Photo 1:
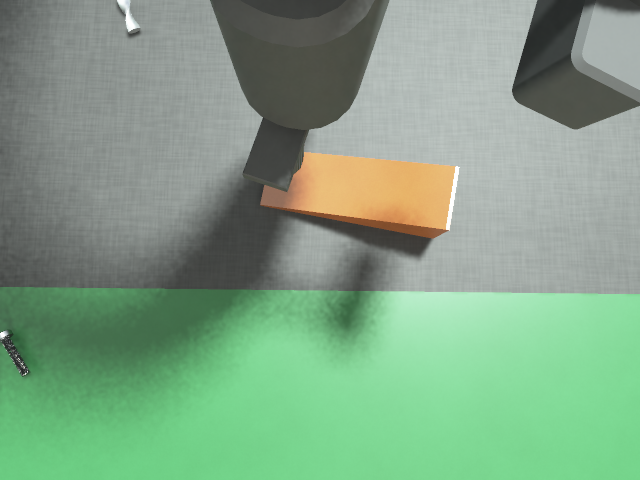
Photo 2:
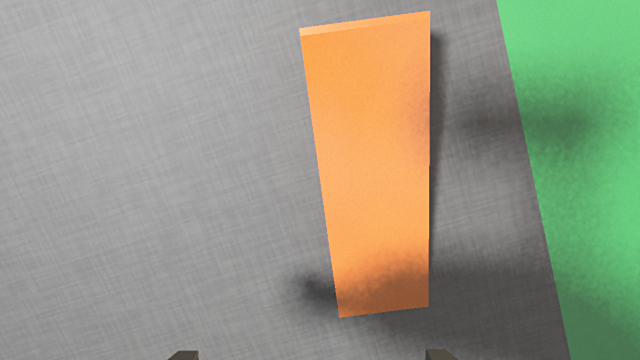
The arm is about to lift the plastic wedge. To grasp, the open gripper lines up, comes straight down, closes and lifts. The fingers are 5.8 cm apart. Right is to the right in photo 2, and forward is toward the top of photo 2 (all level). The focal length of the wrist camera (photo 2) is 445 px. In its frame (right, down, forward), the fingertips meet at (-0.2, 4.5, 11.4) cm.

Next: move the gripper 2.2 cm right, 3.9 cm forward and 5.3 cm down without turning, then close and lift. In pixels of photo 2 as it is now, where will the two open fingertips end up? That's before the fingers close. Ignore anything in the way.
(291, 164) and (456, 165)

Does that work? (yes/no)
yes
